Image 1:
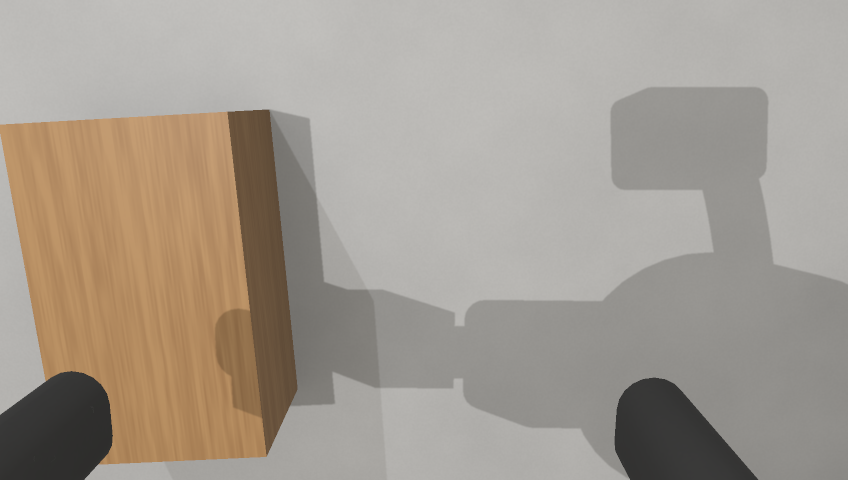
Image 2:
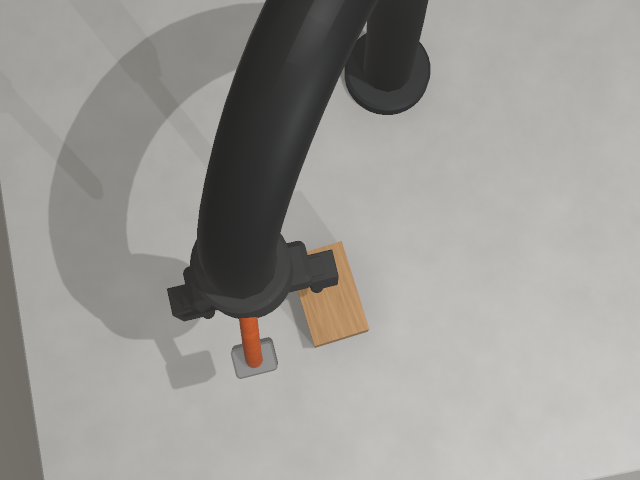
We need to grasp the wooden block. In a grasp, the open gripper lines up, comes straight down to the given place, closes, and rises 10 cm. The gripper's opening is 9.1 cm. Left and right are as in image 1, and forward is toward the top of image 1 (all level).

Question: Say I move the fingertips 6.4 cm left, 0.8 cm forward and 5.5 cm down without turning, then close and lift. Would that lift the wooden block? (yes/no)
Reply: yes

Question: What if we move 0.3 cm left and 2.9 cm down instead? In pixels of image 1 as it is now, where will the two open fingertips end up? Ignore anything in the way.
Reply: (160, 356) and (564, 360)

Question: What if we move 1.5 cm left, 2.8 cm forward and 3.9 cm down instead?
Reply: (118, 226) and (508, 230)

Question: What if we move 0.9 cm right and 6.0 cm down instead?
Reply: (251, 312) and (586, 316)

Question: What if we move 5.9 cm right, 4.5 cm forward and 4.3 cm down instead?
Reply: (434, 150) and (829, 153)

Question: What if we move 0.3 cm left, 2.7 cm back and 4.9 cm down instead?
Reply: (199, 425) and (545, 429)
